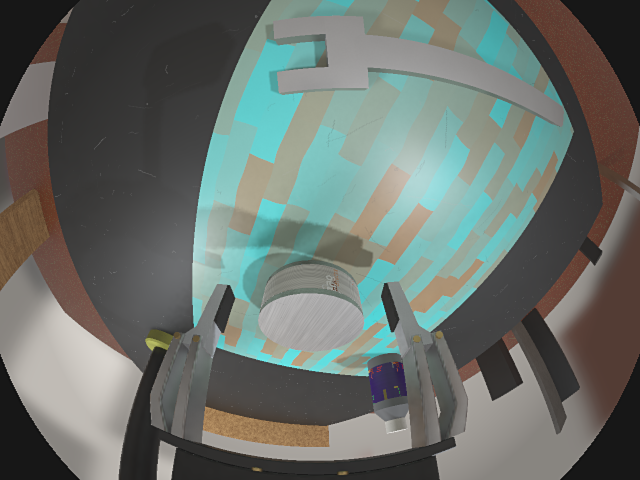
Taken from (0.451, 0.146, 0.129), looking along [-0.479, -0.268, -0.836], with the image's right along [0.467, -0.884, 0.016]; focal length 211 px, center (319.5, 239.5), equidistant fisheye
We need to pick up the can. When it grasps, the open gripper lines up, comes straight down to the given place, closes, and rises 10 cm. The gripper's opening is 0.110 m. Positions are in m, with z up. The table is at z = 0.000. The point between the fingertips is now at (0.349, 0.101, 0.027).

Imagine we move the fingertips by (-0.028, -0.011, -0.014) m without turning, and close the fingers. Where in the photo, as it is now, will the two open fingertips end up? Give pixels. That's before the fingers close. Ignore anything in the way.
(243, 302) and (368, 301)

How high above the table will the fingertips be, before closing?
0.013 m

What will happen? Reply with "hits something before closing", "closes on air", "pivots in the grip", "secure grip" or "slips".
secure grip
